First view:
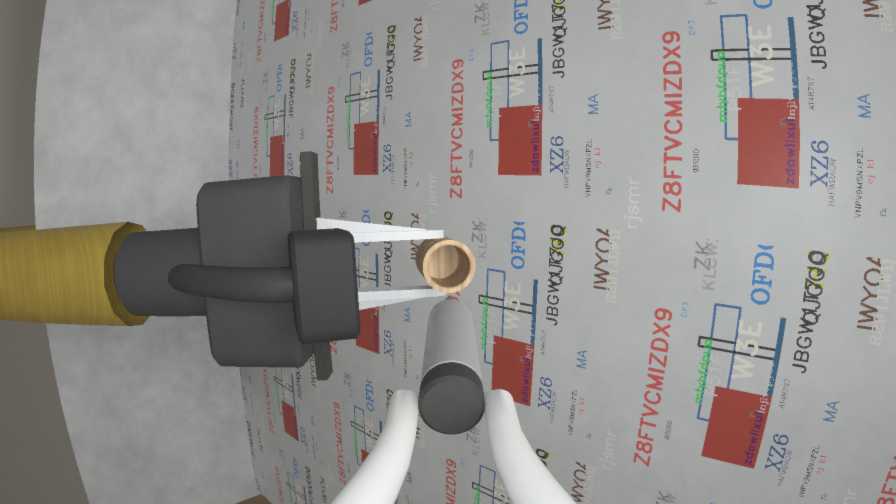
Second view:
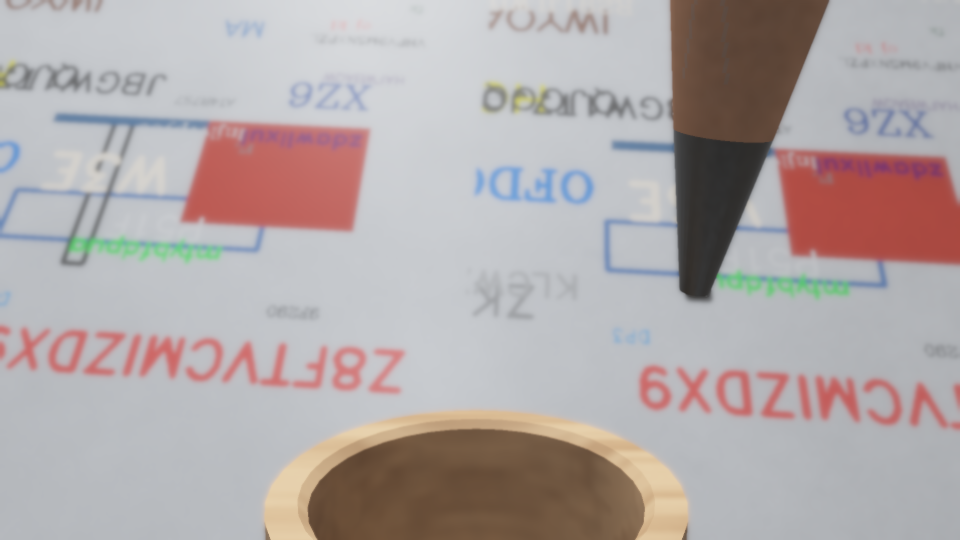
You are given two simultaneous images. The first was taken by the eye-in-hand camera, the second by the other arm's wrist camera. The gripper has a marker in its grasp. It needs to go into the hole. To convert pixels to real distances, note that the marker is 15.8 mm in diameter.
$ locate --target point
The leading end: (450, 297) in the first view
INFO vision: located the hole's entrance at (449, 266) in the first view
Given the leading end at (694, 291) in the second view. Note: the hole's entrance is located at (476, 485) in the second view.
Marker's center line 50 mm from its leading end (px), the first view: (450, 335)
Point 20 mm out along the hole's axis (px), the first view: (457, 272)
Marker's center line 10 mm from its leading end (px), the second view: (729, 96)
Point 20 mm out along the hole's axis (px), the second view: (476, 135)
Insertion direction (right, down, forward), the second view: [0.00, 0.98, 0.19]
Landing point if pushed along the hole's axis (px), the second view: (682, 503)
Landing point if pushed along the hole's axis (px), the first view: (445, 292)

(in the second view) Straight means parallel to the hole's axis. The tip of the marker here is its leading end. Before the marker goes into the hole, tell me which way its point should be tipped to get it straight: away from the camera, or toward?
Toward

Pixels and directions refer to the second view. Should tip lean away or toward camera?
toward

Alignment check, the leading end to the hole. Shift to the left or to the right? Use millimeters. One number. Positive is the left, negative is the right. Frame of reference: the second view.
11.6

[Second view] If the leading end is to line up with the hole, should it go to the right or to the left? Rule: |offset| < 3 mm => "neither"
Left

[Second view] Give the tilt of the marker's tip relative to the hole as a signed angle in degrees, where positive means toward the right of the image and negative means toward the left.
-5°

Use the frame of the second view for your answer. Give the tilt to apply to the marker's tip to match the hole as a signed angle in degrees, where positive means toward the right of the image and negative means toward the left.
+5°

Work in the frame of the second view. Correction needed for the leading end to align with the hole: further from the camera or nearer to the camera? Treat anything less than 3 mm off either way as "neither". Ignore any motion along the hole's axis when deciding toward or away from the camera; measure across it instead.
neither
